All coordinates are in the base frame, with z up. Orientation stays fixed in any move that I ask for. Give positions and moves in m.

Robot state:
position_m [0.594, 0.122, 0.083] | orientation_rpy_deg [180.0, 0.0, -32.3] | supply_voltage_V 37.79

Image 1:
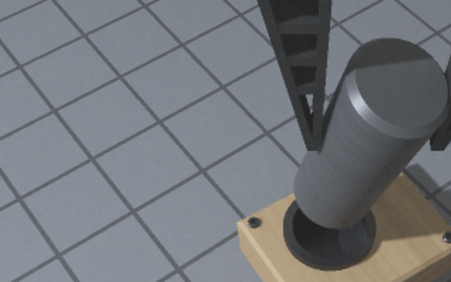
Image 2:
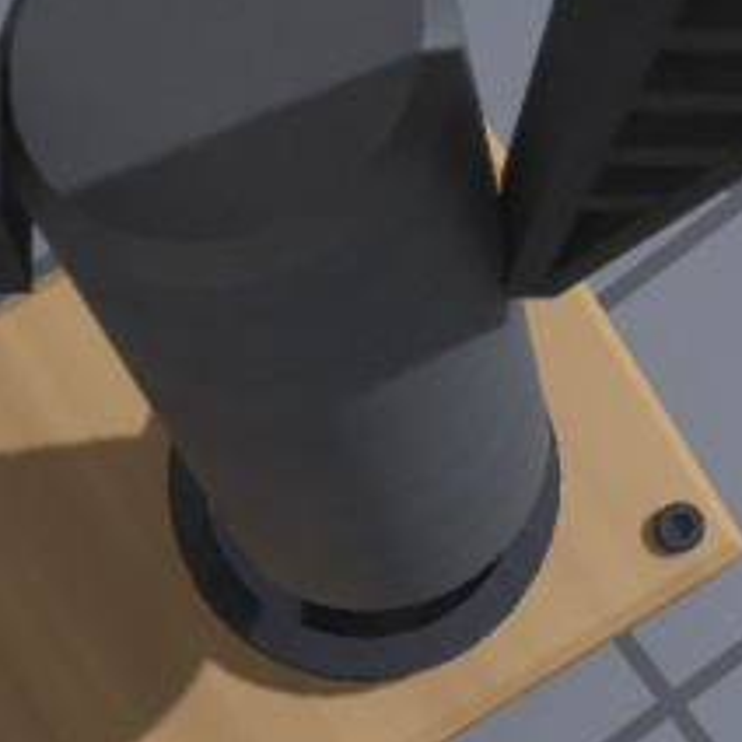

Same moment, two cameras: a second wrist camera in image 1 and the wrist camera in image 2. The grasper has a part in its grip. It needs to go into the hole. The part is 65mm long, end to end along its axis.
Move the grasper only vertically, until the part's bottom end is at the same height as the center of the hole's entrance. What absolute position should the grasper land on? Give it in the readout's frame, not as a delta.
[0.594, 0.122, 0.064]
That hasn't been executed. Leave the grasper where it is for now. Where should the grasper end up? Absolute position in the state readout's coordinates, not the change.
[0.594, 0.122, 0.083]
